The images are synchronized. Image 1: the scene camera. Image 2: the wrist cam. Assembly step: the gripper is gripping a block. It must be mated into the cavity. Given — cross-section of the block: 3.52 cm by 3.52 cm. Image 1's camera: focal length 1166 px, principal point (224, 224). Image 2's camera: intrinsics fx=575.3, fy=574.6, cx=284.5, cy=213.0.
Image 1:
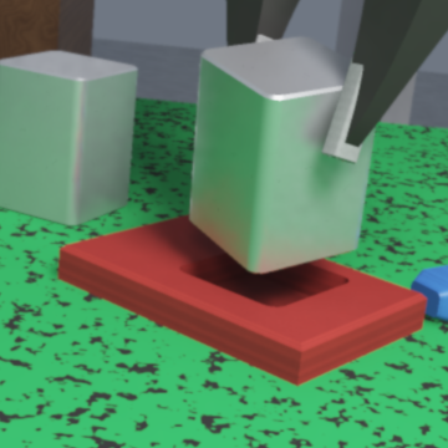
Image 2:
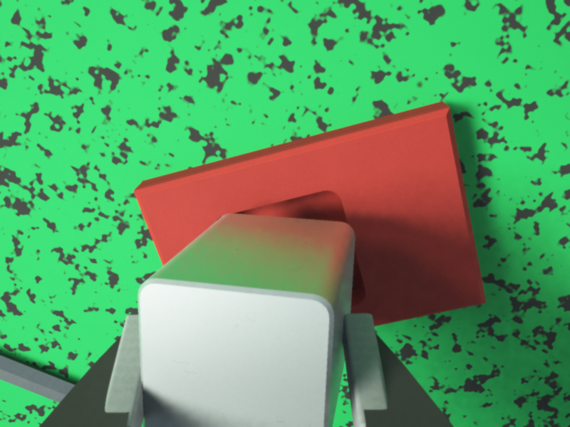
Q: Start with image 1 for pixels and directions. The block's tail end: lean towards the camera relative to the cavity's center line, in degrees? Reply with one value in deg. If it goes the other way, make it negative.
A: 10
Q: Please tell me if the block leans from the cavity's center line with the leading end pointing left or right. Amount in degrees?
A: 0°
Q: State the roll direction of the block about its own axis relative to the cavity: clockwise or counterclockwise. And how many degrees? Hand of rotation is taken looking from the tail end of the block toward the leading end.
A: 17° clockwise
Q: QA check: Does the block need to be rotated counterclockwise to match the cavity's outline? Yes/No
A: Yes
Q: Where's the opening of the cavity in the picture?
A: (264, 274)
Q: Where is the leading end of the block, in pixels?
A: (272, 233)
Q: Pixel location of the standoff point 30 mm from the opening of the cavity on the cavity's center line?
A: (277, 169)
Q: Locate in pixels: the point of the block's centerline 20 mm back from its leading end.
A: (279, 167)
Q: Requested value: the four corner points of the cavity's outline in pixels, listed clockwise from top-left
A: (173, 268), (255, 244), (355, 280), (275, 309)
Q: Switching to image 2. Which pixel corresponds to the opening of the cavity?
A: (291, 261)
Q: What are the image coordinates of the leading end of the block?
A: (283, 282)
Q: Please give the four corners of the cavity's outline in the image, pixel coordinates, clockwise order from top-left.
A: (210, 219), (337, 187), (368, 302), (248, 328)
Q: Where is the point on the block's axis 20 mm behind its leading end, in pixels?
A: (266, 314)
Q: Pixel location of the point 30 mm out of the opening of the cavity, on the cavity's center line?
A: (284, 318)
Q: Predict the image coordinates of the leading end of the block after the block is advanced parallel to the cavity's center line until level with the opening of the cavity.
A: (286, 261)
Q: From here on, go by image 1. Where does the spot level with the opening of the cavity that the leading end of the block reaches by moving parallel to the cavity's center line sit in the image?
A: (267, 275)
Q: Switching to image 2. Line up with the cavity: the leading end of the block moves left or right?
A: right
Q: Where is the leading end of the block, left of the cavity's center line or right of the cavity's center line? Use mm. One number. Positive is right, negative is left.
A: -1
